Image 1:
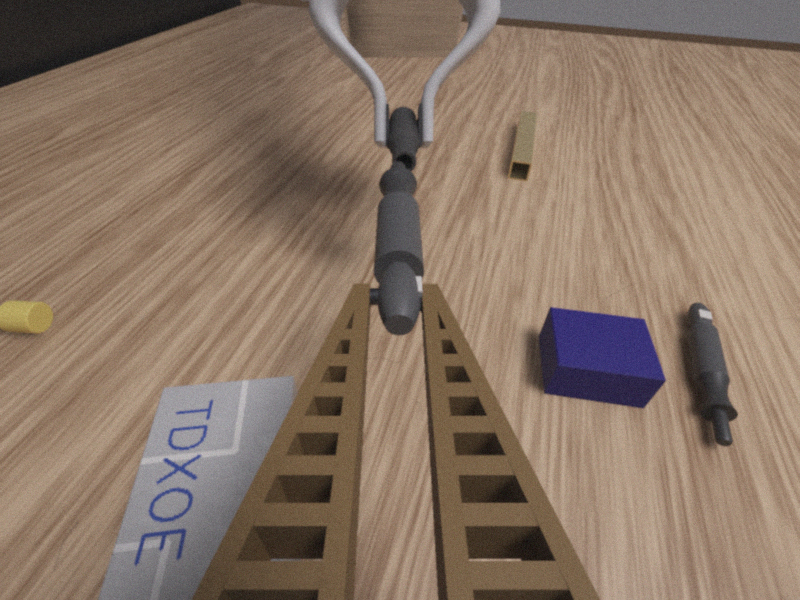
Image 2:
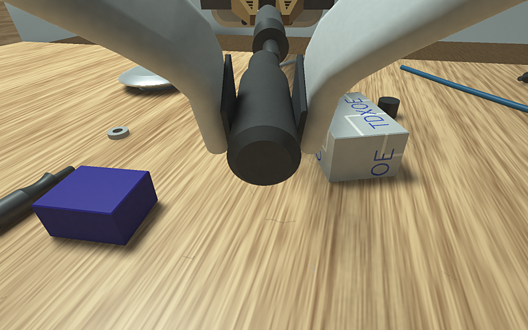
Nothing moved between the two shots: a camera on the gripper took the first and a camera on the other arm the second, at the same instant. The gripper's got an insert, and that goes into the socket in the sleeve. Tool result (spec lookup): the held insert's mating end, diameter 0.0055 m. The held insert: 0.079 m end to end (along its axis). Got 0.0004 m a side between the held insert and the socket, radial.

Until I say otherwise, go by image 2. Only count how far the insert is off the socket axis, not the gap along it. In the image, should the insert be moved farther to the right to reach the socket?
No

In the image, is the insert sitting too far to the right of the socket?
Yes
